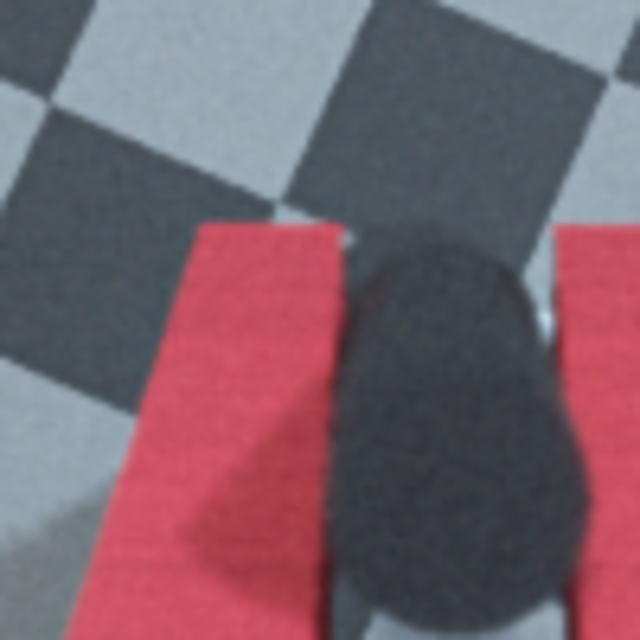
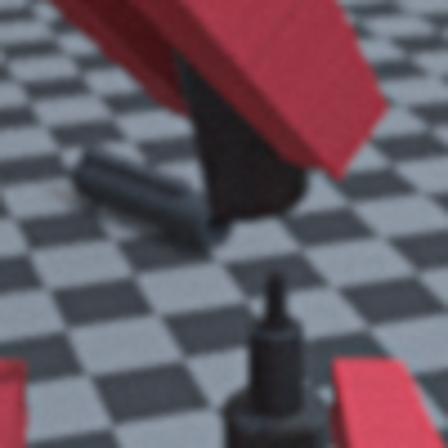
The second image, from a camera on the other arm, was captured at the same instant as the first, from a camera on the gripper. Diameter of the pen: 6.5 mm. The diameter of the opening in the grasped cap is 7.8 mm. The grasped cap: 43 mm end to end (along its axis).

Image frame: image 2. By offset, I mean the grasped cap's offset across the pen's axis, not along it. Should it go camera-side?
No.
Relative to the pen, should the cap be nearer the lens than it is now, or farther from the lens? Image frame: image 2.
Farther
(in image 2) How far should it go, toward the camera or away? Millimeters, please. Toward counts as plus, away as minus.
-3.8 mm
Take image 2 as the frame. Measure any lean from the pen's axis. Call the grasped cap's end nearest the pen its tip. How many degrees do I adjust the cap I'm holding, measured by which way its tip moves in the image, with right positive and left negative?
-8.8°
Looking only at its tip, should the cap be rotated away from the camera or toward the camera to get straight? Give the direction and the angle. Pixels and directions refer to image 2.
Toward the camera, 8.9°
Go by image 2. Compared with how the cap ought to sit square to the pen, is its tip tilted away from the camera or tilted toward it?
Away from the camera
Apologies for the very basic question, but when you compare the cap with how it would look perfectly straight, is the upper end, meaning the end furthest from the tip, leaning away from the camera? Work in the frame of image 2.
No
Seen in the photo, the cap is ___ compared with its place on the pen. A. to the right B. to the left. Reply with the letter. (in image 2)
B
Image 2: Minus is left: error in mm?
-1.8 mm
